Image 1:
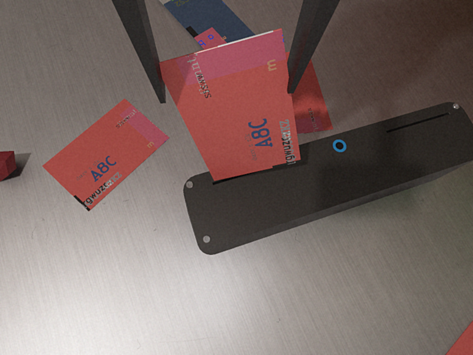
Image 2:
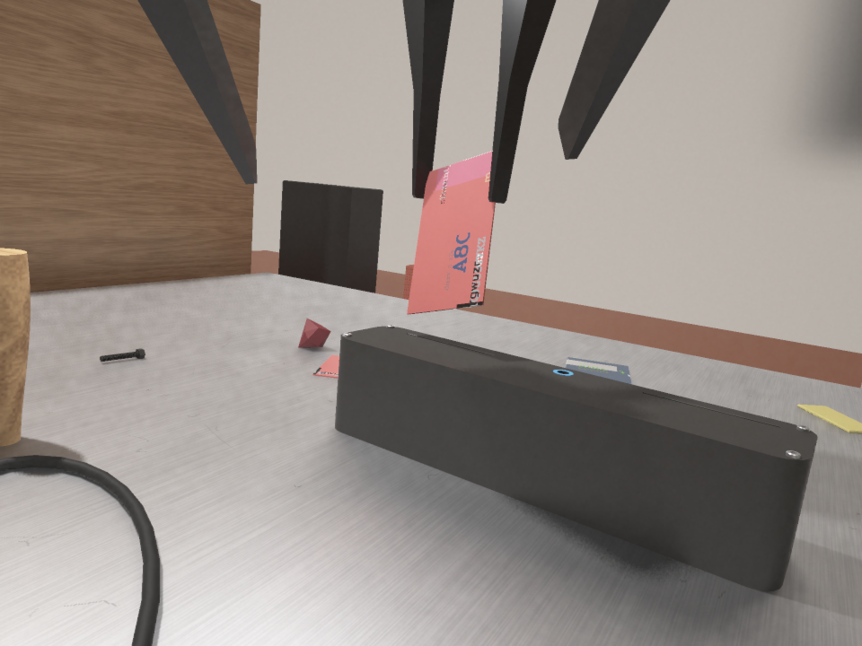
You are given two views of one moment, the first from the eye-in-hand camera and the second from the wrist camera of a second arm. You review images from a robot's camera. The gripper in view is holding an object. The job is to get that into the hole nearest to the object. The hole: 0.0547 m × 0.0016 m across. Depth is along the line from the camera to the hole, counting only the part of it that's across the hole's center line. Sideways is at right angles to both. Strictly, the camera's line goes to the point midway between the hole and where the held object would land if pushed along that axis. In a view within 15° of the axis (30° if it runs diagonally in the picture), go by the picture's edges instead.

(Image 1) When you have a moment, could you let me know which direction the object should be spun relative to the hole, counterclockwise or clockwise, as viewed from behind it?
Counterclockwise

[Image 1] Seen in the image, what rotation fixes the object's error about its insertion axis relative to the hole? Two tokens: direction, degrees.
anticlockwise 12

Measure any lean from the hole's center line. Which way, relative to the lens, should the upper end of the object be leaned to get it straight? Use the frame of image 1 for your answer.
Toward the lens

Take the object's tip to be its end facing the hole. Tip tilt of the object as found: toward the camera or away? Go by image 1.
As found, the tip is tilted 10° toward the camera.

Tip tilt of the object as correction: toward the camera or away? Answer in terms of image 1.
As correction, the tip should be tilted 10° away from the camera.

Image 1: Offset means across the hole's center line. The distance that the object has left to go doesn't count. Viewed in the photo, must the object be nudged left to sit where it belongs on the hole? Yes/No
Yes

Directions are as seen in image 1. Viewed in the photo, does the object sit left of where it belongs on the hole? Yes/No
No

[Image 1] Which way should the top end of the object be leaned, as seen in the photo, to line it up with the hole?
Right

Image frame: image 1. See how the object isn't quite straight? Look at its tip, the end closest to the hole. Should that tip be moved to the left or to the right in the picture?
Left

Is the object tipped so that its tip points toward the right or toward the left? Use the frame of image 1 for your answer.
Its tip points toward the right.

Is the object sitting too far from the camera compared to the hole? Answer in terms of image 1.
No

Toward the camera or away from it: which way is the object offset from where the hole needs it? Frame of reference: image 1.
Toward
